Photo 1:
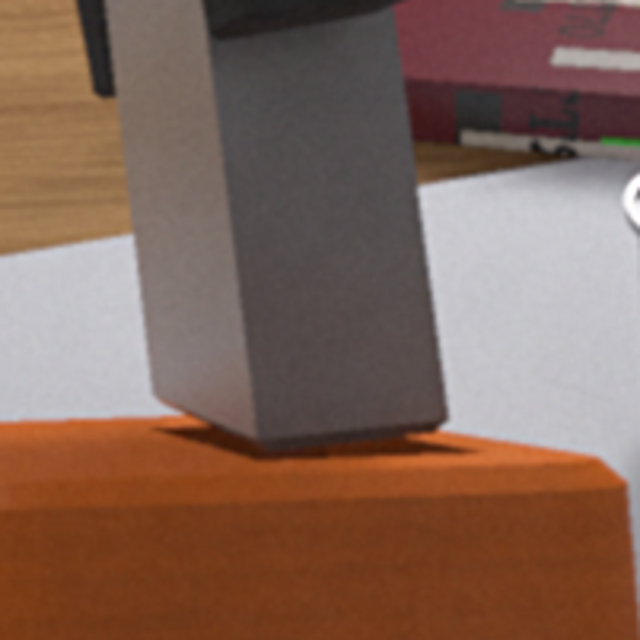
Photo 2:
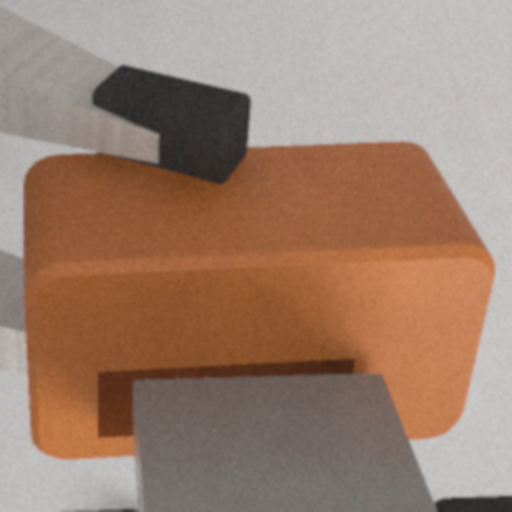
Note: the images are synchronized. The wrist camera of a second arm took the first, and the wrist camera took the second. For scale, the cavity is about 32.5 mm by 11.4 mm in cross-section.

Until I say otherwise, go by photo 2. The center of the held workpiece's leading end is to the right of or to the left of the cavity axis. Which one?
Right
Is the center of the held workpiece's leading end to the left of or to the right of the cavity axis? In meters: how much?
0.004 m right
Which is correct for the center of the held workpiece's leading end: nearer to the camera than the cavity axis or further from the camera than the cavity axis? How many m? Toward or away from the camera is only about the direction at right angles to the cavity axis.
0.001 m further
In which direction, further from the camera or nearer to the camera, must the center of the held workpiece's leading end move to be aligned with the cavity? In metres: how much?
0.001 m nearer
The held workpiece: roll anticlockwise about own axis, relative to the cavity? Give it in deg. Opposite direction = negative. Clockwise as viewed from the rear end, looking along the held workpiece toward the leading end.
0
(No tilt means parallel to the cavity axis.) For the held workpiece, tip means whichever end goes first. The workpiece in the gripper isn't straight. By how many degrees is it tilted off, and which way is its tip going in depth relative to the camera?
5°, tip away from the camera
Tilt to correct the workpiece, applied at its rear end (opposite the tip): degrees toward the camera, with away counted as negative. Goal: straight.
-5°
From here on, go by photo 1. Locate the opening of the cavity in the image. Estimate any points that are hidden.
(295, 438)
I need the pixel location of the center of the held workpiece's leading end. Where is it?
(283, 418)
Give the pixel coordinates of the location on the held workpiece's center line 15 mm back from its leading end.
(251, 162)
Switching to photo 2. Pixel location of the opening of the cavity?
(225, 398)
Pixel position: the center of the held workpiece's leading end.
(255, 404)
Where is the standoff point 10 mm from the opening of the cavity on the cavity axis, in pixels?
(239, 459)
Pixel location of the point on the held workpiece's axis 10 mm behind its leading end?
(268, 461)
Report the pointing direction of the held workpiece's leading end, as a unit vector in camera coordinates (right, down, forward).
[-0.04, -0.44, 0.90]
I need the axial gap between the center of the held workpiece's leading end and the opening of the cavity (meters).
0.001
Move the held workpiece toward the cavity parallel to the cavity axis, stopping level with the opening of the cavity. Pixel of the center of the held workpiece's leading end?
(253, 398)
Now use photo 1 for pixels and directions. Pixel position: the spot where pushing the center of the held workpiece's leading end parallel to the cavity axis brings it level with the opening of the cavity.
(285, 435)
